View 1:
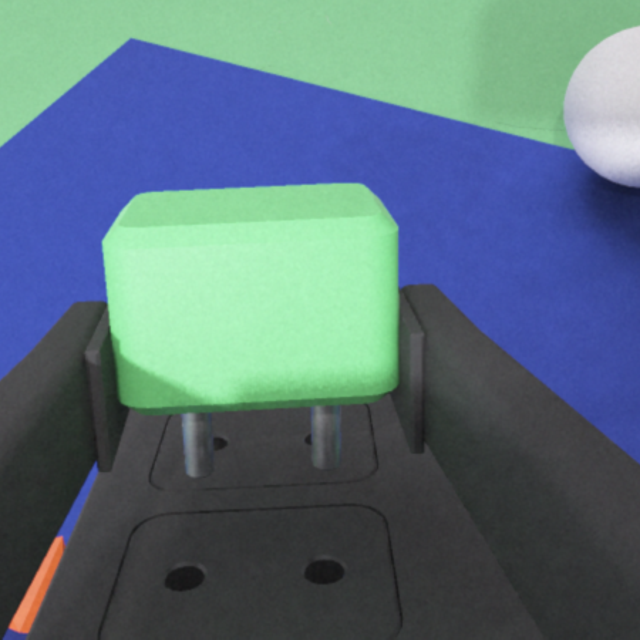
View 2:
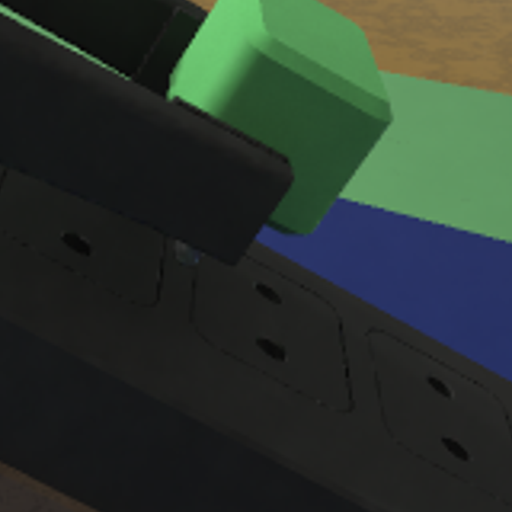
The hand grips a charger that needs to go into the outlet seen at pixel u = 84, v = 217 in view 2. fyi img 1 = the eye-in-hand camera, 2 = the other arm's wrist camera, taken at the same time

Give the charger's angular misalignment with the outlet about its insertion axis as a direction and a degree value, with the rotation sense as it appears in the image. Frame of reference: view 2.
anticlockwise 3 deg

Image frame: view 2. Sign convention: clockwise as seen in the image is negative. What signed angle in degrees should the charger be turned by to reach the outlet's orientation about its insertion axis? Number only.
-3

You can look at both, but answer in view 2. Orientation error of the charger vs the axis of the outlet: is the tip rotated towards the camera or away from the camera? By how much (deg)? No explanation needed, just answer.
away, 1 deg

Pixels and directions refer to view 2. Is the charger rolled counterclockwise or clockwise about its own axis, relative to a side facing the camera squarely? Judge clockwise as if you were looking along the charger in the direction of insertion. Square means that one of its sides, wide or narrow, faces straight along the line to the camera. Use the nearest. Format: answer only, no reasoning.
counterclockwise

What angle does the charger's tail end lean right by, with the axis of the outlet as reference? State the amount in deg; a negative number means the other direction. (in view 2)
1

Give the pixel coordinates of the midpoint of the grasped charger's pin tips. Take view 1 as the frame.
(264, 468)

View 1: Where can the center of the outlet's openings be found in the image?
(254, 572)

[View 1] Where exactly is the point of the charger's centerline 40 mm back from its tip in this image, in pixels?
(250, 209)

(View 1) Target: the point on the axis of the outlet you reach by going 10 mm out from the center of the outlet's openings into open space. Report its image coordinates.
(248, 507)

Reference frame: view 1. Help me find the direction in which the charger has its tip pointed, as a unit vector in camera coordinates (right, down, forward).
[0.04, 0.97, 0.25]

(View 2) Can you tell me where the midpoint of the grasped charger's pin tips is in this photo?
(182, 230)

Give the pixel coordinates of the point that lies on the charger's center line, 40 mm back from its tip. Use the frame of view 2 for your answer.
(314, 34)

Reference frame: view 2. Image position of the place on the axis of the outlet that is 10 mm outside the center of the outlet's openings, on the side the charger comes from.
(114, 169)

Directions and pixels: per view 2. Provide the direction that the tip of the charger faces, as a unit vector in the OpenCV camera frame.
[-0.51, 0.79, 0.33]

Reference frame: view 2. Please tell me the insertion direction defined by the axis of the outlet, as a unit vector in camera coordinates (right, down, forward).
[-0.51, 0.81, 0.30]

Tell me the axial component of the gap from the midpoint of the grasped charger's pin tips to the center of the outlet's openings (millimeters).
6.9 mm

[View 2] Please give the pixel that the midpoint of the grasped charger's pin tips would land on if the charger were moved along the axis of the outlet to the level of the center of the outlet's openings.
(161, 262)

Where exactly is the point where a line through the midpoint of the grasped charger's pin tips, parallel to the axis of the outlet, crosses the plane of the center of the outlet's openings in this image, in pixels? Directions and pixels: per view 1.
(267, 509)

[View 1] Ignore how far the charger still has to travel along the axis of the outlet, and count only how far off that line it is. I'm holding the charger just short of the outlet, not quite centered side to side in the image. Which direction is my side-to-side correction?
Leftward.

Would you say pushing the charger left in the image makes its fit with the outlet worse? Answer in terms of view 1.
No
